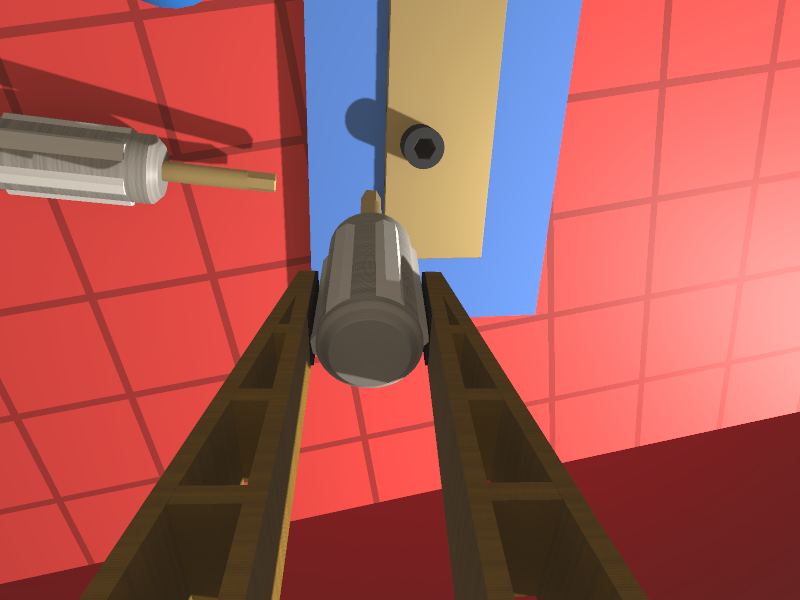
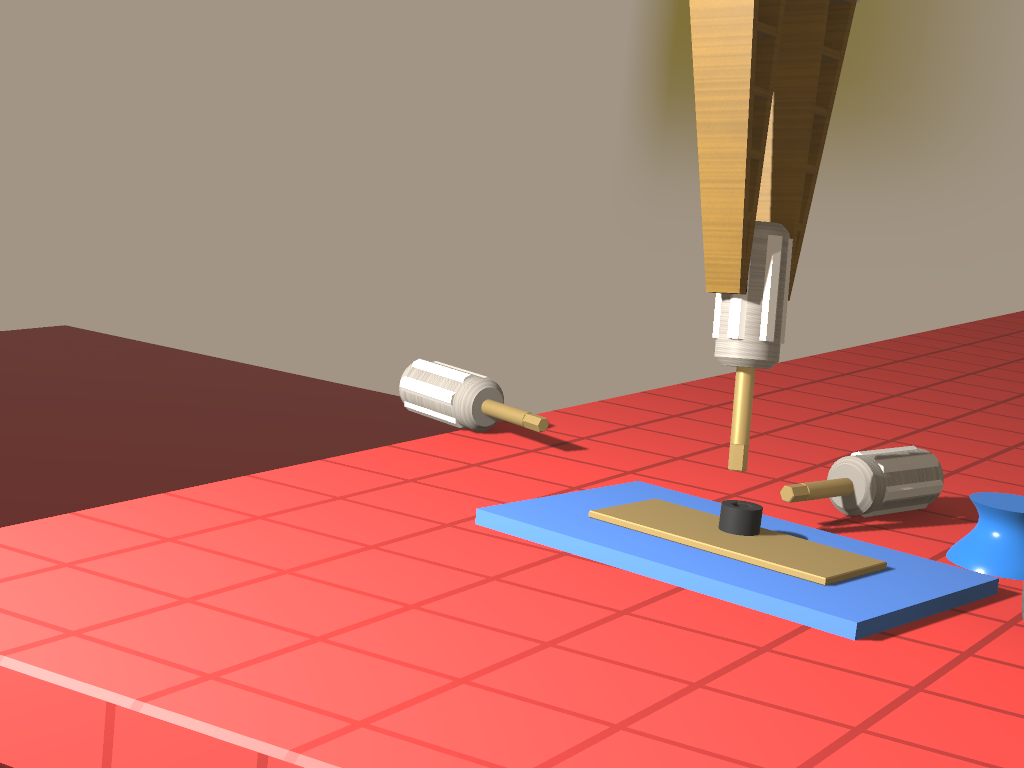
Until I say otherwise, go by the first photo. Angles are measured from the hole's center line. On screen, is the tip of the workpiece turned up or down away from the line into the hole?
up

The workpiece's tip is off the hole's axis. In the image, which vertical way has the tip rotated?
Up

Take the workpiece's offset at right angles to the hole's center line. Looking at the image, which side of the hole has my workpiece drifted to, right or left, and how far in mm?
Left, 20.6 mm

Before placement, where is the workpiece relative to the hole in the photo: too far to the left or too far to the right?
It's too far to the left.

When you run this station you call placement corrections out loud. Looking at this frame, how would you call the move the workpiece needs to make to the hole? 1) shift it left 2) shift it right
2

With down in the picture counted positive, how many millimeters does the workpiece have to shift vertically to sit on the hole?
-15.5 mm

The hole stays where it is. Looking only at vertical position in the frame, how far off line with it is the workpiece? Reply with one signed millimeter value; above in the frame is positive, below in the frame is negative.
-15.5 mm

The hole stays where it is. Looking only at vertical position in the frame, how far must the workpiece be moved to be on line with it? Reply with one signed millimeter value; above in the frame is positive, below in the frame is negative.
+15.5 mm

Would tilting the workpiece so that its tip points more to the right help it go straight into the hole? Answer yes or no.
no
